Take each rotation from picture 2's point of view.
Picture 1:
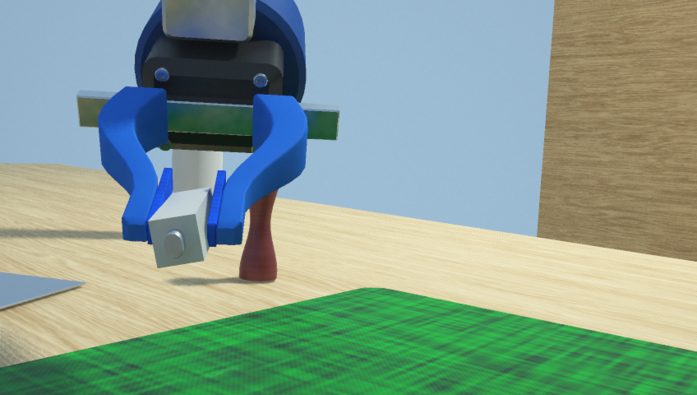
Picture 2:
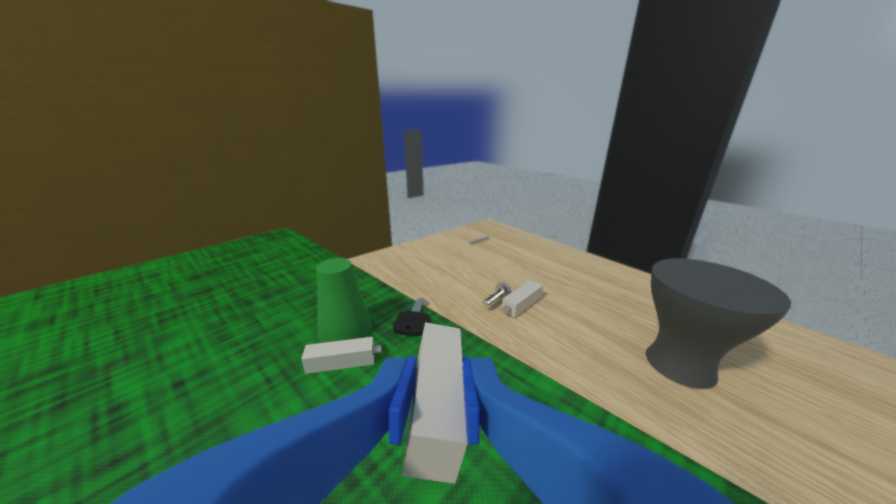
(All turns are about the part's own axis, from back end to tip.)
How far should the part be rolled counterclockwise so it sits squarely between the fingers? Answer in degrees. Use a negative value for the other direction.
11.7
